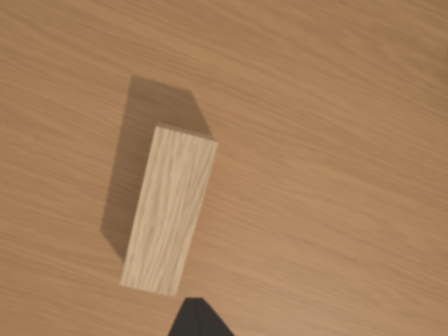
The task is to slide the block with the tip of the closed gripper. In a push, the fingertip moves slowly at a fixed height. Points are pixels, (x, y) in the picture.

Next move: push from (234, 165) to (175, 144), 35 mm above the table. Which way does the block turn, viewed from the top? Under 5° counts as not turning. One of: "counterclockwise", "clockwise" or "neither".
counterclockwise
